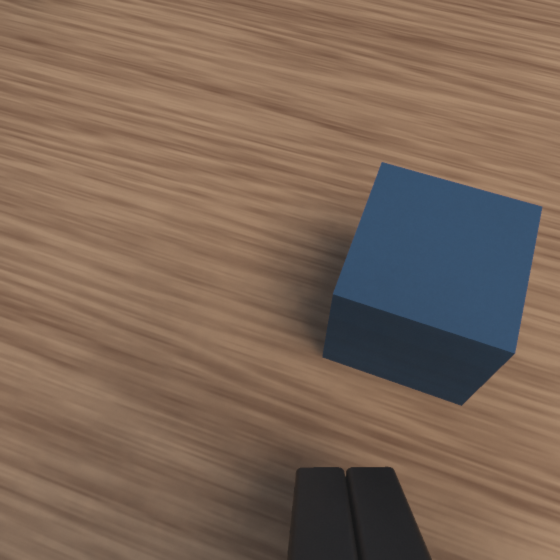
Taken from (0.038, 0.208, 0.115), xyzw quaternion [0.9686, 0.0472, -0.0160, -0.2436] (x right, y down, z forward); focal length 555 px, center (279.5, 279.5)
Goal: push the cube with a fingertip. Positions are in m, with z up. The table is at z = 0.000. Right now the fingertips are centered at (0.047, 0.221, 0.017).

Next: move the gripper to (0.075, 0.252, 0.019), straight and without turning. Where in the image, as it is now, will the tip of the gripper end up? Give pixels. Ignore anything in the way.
(504, 331)

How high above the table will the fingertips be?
0.019 m

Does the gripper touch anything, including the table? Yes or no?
Yes
